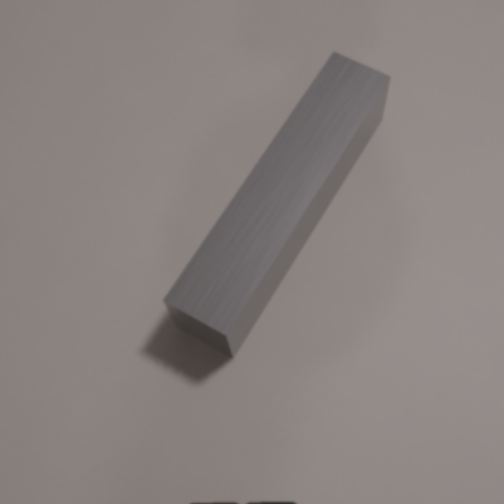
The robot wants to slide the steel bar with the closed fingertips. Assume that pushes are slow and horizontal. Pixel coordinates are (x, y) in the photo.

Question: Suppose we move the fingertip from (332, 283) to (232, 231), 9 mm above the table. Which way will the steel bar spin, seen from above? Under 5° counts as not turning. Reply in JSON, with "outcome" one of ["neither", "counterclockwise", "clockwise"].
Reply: {"outcome": "clockwise"}

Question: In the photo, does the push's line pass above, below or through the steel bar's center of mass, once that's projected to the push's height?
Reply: Below it

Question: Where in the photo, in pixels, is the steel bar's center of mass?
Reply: (285, 199)

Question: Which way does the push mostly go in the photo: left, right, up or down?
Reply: left
